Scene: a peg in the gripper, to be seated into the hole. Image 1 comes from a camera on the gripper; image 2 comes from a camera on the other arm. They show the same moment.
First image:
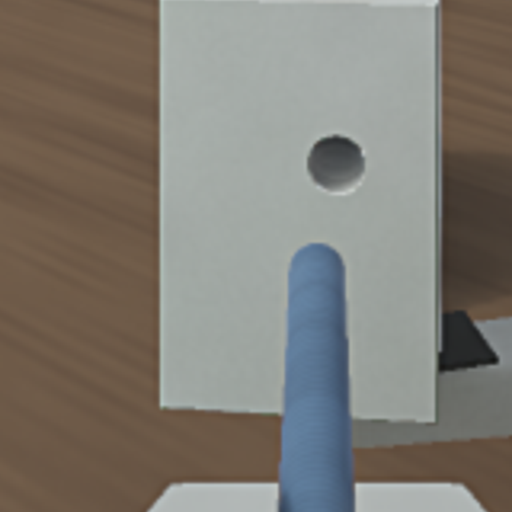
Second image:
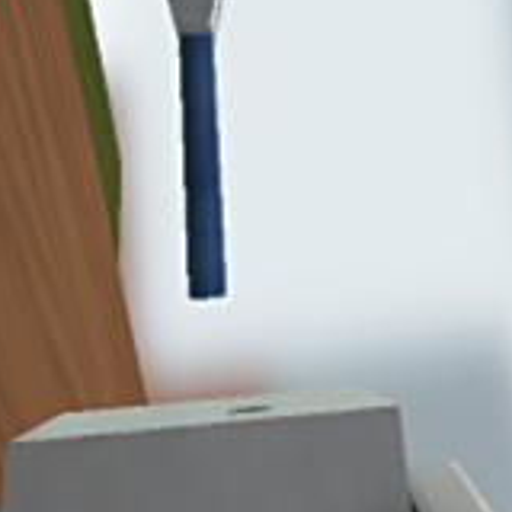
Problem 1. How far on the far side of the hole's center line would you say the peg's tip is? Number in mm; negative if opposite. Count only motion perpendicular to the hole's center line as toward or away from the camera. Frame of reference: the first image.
+3.7

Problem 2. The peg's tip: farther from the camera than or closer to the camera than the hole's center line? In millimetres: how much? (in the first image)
3.7 mm farther

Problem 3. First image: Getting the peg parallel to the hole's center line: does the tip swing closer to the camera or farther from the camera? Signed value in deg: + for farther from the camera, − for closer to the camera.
-1

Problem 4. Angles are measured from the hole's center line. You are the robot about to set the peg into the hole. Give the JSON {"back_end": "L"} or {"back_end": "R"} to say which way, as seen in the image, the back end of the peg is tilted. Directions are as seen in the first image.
{"back_end": "R"}
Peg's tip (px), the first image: (317, 268)
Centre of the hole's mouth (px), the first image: (337, 165)
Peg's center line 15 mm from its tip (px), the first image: (317, 374)
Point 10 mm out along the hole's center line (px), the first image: (326, 216)
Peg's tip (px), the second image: (207, 298)
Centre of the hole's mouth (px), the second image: (247, 409)
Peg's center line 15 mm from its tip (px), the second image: (201, 160)
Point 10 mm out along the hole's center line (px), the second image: (241, 308)
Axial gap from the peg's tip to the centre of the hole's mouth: 11.3 mm
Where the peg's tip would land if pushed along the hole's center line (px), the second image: (212, 412)
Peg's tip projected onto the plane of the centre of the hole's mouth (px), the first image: (329, 206)
